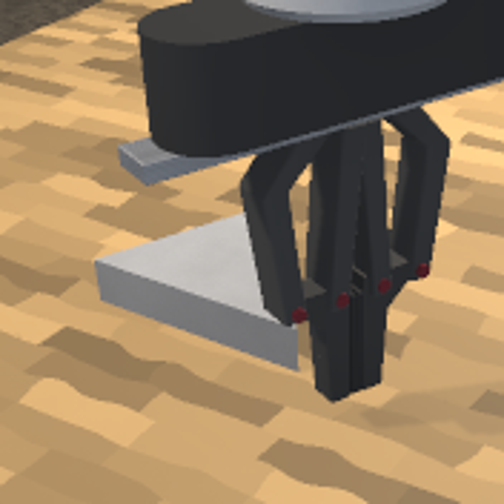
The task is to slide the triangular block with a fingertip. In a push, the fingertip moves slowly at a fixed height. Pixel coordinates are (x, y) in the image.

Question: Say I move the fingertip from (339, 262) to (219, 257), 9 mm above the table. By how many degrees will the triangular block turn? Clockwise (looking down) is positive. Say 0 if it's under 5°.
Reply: -37
